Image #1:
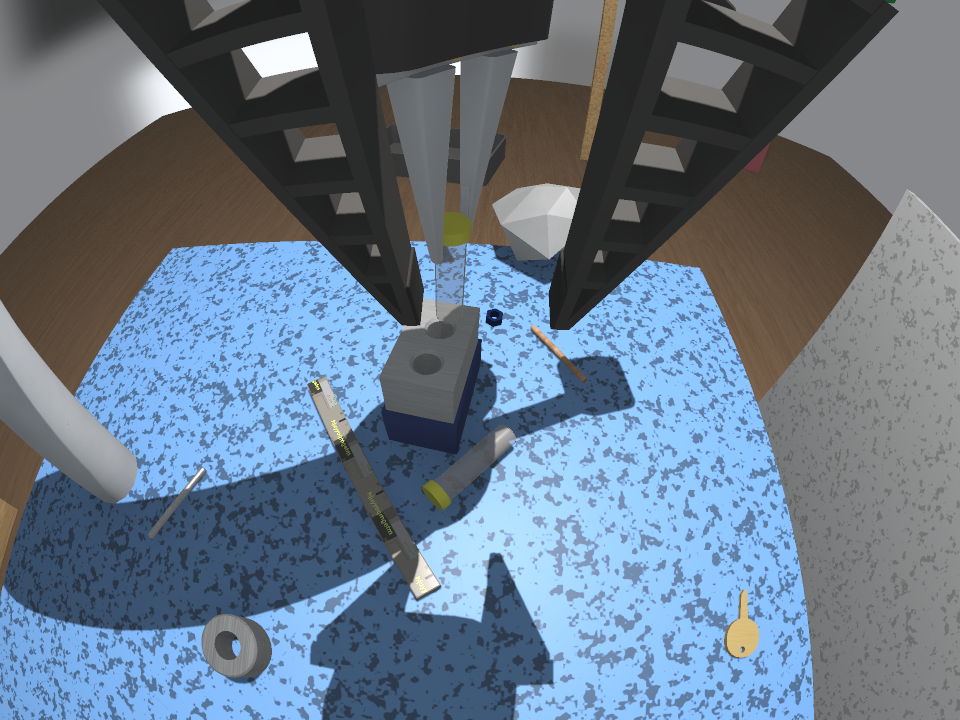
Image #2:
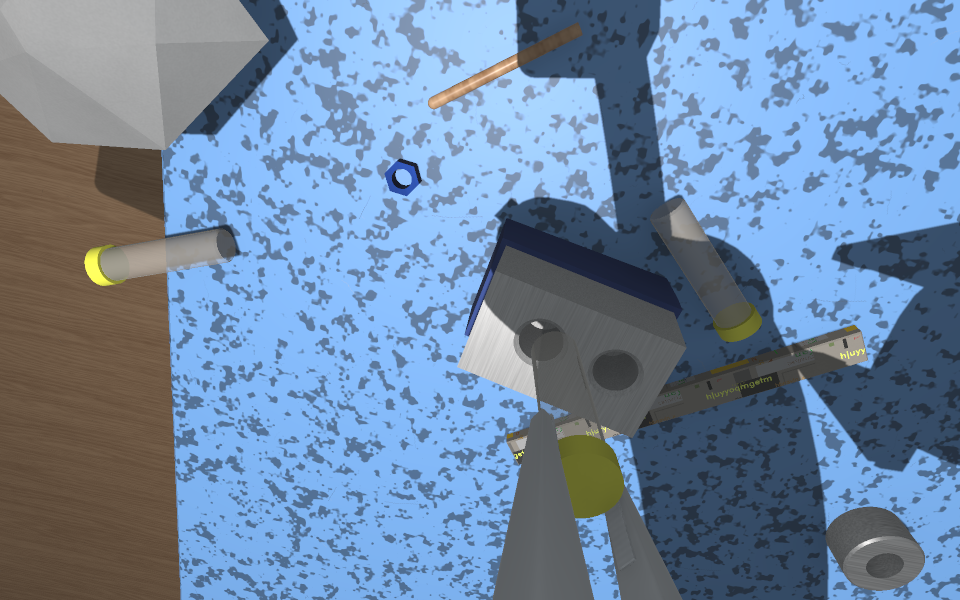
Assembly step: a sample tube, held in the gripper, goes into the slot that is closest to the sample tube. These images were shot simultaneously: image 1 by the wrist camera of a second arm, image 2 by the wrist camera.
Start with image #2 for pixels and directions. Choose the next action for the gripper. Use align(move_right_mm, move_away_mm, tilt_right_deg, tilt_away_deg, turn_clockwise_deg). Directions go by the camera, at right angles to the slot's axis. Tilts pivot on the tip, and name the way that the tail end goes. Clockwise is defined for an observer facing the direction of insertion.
align(-4.8, 5.2, -8, 0, 0)
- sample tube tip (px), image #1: x=449, y=314
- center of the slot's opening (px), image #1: x=440, y=327
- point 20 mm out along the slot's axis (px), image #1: x=439, y=301
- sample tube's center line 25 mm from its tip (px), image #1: x=449, y=283
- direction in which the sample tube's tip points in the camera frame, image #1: [-0.07, 0.57, 0.82]
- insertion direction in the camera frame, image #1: [-0.05, 0.68, 0.73]
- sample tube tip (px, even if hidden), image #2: x=554, y=351
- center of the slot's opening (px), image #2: x=540, y=343
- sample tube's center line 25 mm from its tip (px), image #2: x=562, y=392
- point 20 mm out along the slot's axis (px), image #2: x=536, y=371
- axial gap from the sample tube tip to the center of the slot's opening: 14 mm
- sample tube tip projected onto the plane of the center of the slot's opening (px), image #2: x=556, y=332
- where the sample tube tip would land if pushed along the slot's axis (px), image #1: x=449, y=333
